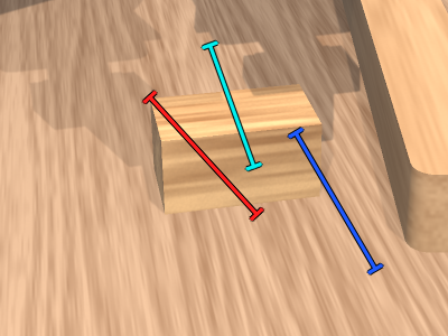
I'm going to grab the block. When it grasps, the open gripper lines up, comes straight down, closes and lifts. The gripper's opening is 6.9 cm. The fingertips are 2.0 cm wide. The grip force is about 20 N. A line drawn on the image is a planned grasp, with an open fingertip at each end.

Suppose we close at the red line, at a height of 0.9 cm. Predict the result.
It's held firmly, and lifts cleanly.
